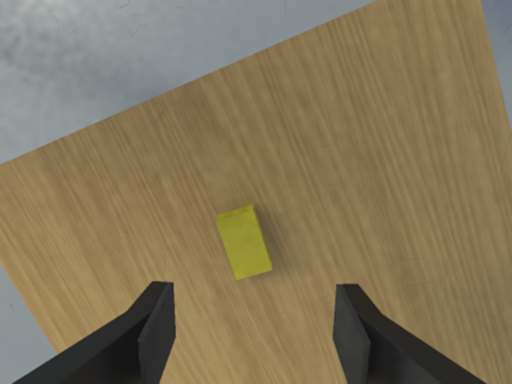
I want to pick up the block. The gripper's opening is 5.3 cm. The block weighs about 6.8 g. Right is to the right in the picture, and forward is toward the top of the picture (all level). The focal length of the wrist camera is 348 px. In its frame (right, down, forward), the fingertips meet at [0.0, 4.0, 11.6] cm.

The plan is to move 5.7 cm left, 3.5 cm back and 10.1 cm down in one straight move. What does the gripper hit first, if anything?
The block

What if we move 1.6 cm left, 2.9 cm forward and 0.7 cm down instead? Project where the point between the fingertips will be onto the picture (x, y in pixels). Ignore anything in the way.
[206, 221]
